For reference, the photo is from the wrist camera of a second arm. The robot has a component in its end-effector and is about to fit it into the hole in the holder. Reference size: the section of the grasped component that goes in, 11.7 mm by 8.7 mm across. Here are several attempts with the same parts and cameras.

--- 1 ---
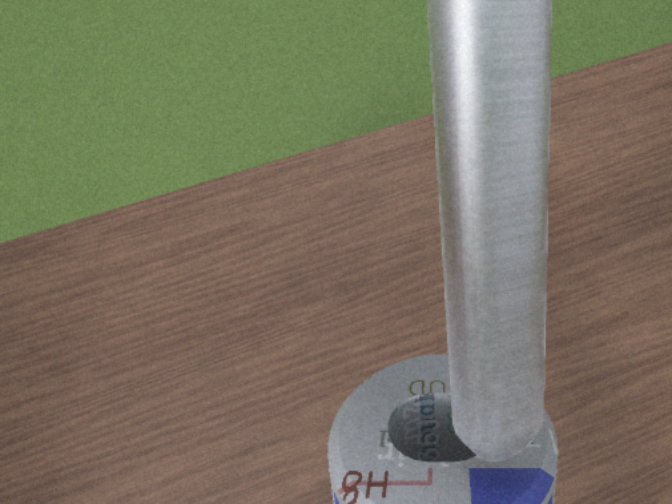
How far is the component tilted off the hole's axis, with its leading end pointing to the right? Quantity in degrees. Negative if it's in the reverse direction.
2.5
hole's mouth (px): (440, 424)
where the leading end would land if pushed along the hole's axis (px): (497, 463)
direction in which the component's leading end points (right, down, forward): [0.06, 0.95, 0.31]

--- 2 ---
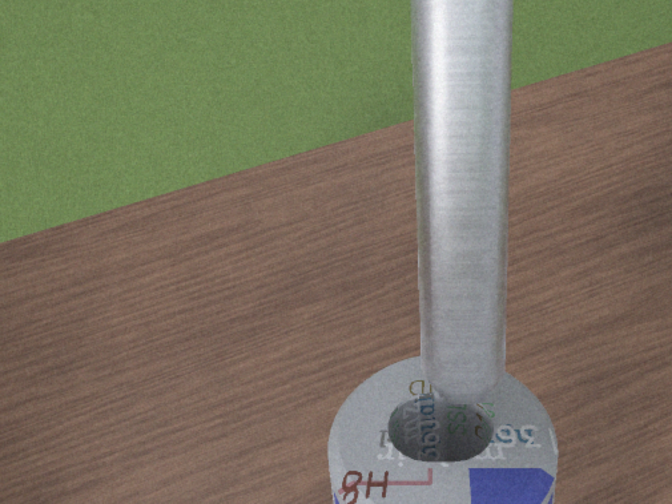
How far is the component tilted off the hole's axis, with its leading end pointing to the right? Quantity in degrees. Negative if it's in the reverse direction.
0.3
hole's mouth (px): (440, 424)
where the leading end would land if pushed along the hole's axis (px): (462, 423)
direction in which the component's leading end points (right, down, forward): [0.02, 0.97, 0.23]

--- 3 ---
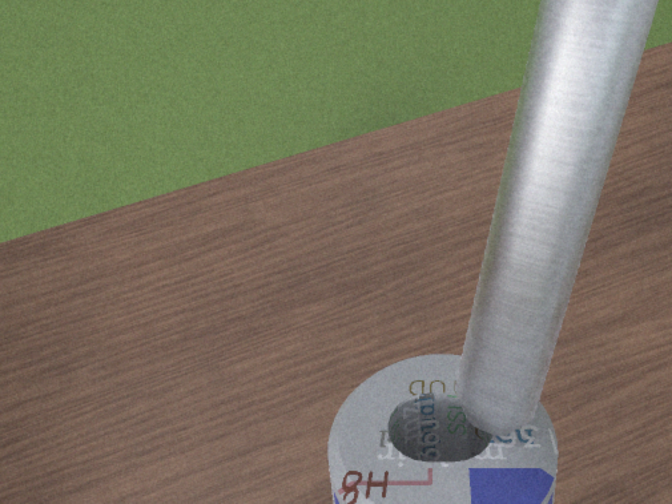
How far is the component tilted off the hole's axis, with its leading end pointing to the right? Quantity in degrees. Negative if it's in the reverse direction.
-10.4
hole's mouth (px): (440, 424)
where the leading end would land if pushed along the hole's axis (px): (489, 422)
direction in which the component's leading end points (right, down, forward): [-0.16, 0.94, 0.30]

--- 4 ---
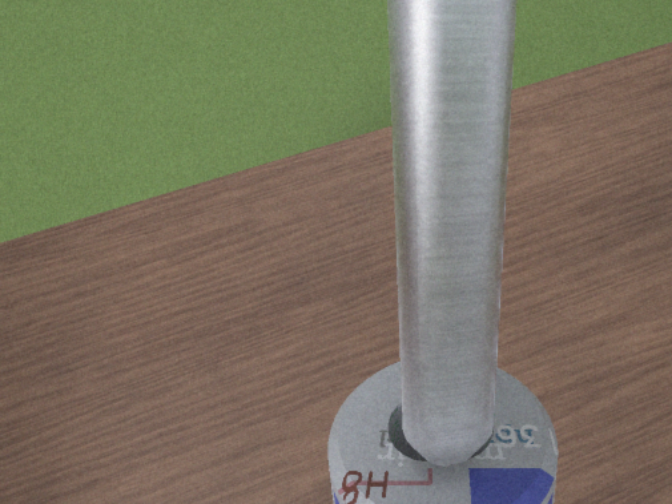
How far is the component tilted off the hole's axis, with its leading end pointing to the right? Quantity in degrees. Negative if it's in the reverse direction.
-0.7
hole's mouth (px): (440, 424)
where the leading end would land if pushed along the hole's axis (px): (448, 458)
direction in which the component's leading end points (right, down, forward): [0.01, 0.94, 0.33]

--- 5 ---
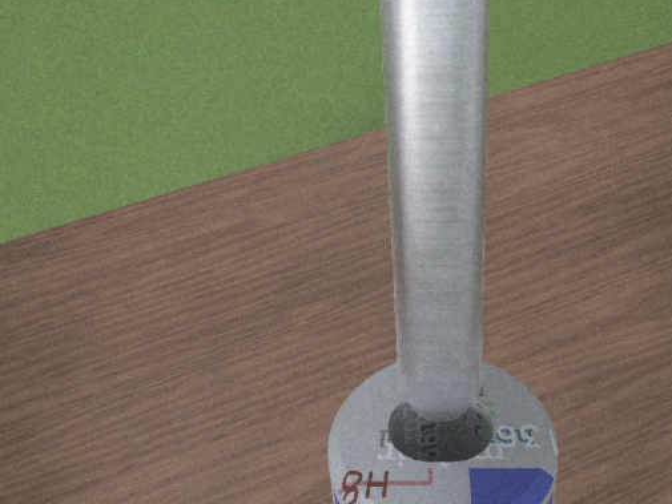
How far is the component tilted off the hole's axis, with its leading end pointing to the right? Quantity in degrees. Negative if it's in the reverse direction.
0.0
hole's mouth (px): (440, 424)
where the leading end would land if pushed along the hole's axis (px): (440, 424)
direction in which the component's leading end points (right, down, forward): [0.02, 0.95, 0.30]

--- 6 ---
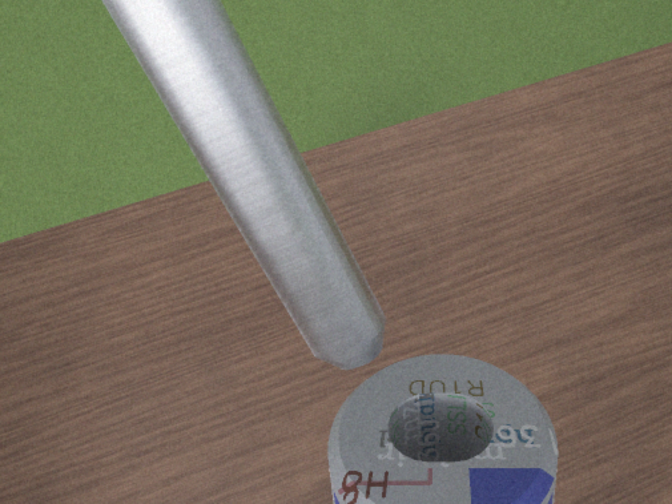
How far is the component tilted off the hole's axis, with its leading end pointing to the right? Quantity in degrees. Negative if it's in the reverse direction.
21.7
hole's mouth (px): (440, 424)
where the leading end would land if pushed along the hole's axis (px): (364, 402)
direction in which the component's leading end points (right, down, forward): [0.39, 0.88, 0.28]

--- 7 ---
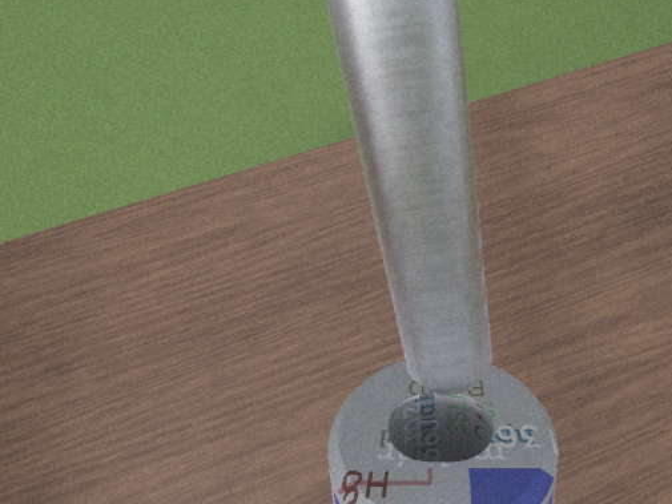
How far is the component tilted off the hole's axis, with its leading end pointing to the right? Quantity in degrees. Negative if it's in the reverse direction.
6.2
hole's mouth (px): (440, 424)
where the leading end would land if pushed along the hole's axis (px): (452, 425)
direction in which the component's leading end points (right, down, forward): [0.13, 0.88, 0.46]

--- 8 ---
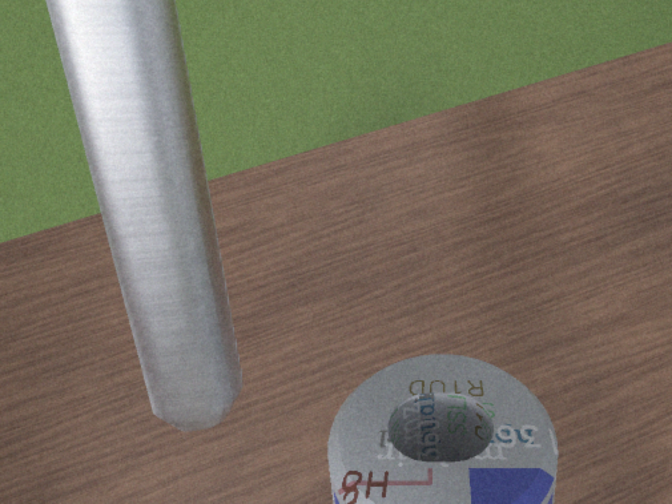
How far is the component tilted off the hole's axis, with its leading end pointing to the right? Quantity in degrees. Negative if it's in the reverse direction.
0.0
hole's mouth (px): (440, 424)
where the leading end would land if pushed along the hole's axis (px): (206, 427)
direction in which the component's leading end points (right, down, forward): [0.02, 0.95, 0.30]
